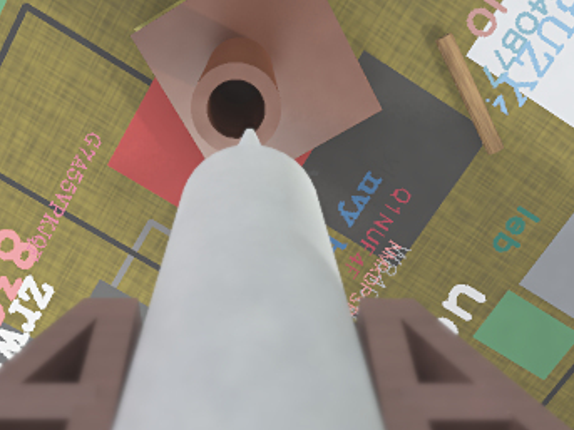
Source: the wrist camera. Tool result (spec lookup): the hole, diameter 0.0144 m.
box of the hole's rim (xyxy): [206, 79, 265, 138]
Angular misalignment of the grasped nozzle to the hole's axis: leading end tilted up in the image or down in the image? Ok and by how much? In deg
up, 1 deg
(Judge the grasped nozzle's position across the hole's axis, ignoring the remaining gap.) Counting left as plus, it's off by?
-3 mm
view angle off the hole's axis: 10 deg
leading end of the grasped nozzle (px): (249, 133)
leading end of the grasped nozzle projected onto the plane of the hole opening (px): (249, 112)
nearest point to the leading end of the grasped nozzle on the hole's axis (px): (233, 130)
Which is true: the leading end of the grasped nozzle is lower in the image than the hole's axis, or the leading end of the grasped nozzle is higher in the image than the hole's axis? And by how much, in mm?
lower, 1 mm
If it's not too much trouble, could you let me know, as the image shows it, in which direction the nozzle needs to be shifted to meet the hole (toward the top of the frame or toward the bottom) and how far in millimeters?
Toward the top of the frame, 1 mm
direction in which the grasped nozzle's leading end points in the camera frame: [-0.01, -0.39, 0.92]
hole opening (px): (236, 109)
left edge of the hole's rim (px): (206, 109)
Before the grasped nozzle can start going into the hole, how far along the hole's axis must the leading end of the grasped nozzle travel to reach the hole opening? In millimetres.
Unclear when looking along the axis: probably 9 to 29 mm. A look from the side would help.
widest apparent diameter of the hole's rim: 59 px
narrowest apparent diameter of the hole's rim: 58 px
